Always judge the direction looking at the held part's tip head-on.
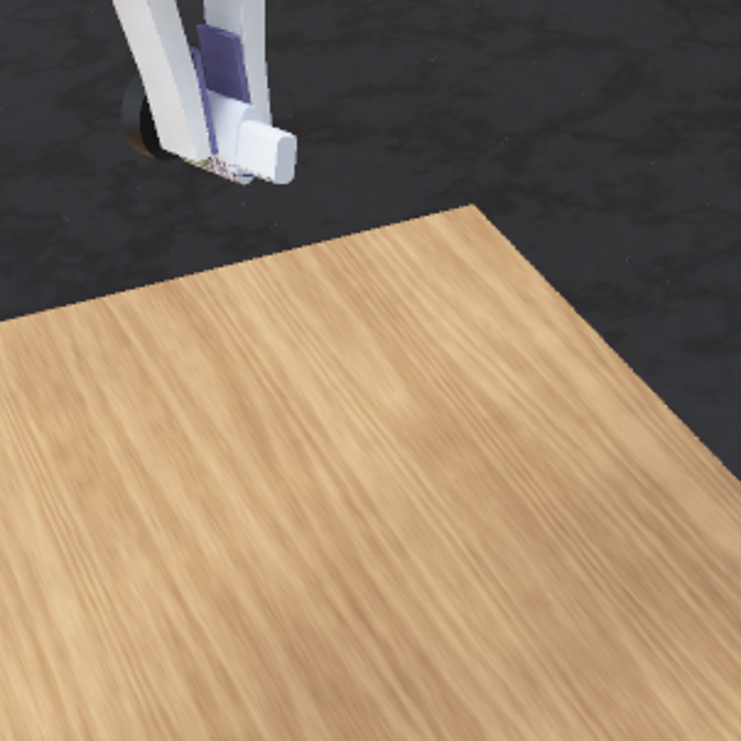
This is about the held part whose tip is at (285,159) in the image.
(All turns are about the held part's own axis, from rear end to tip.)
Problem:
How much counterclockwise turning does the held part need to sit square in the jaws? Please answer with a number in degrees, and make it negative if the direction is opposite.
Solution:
17
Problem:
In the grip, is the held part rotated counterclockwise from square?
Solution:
No
